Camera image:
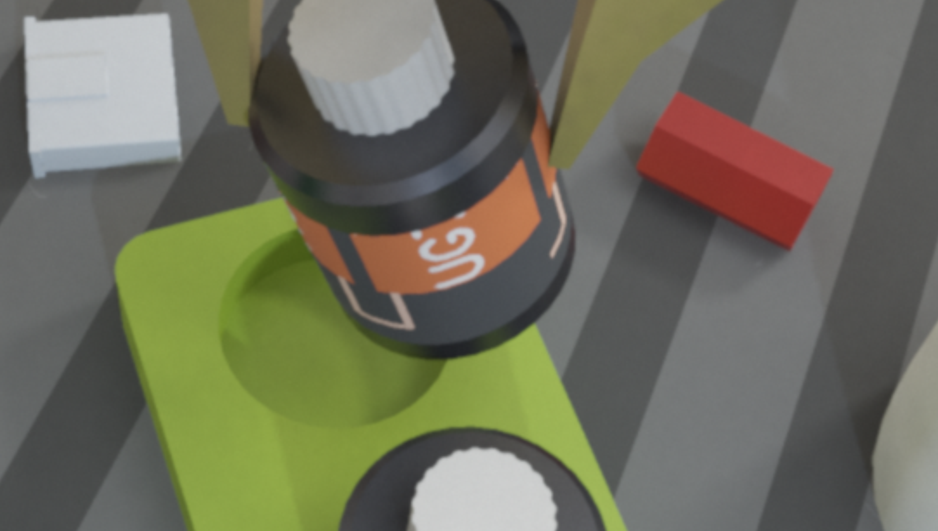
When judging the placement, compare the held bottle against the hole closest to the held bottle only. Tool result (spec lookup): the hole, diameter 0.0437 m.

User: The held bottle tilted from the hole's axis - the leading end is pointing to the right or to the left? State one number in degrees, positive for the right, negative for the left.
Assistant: 17.2
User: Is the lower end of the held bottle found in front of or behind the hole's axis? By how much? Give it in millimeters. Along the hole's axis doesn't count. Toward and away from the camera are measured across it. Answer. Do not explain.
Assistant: 3.4 mm in front
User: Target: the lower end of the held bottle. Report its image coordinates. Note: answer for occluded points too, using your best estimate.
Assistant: (454, 255)
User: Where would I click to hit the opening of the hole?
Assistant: (336, 322)
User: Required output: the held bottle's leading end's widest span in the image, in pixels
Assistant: 224
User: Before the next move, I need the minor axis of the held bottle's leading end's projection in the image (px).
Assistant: 185
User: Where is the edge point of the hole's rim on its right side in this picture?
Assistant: (453, 336)
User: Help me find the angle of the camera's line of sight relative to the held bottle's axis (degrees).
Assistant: 33.9
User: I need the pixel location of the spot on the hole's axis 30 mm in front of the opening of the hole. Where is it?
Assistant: (342, 235)
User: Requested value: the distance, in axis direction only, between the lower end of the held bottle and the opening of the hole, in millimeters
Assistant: 33.2
